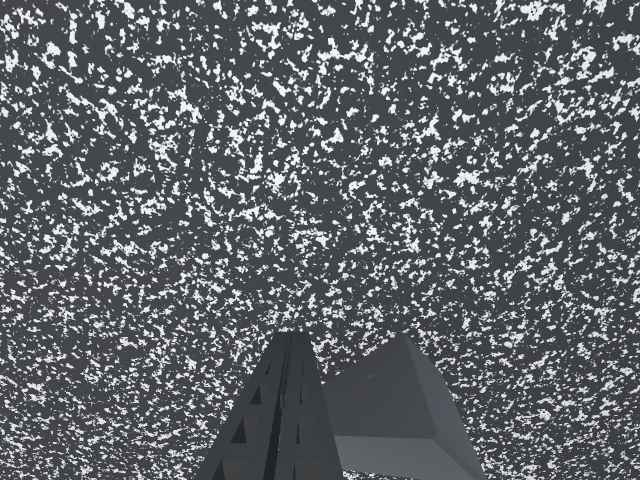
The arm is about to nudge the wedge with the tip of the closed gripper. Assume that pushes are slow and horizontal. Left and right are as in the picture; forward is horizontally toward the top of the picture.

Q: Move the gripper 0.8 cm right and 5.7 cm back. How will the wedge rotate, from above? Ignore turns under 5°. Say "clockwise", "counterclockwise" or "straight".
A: counterclockwise
